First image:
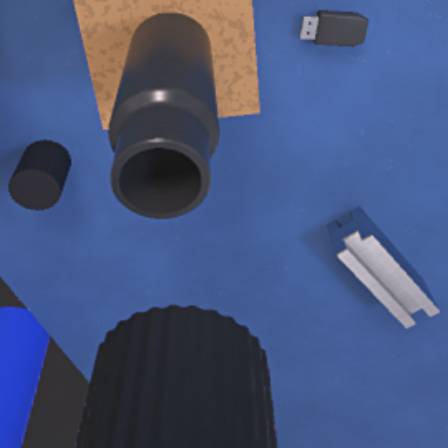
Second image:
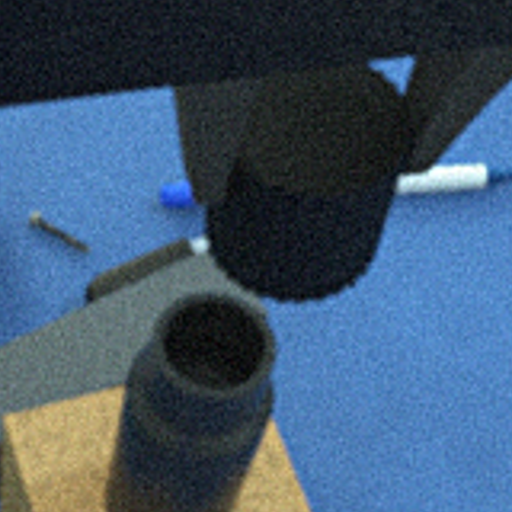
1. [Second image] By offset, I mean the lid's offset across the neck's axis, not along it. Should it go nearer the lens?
No
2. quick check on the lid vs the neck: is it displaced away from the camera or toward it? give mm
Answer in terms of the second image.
toward the camera, 0.8 mm
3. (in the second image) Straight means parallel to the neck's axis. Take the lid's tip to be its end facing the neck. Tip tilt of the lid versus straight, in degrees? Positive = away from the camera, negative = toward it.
-1.7°
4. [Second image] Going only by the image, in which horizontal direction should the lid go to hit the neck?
Leftward
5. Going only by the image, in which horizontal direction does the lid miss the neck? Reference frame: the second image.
Rightward
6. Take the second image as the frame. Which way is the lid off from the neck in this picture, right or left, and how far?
Right, 7.6 mm
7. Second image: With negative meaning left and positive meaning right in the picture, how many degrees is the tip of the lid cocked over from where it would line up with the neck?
3.8°
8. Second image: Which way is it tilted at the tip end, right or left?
right
